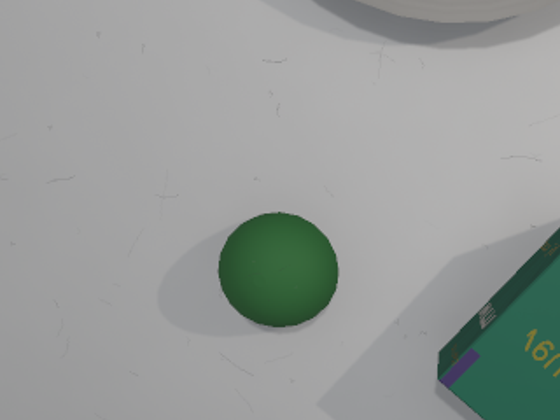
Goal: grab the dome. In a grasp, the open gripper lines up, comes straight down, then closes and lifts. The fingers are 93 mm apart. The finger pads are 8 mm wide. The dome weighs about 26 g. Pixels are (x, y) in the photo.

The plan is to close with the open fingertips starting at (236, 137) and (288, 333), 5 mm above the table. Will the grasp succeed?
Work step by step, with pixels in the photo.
Way in: clear.
The fingers overlap it by 23 mm from their tips.
Width at the pads: 53 mm
Once gripped, the pads press on it about 15° from head-on.
Weight: about 26 g
Center of mass: (273, 273), 3 mm horizontally from the middle of where it's gripped
The pads can hold that.
Answer: Yes.
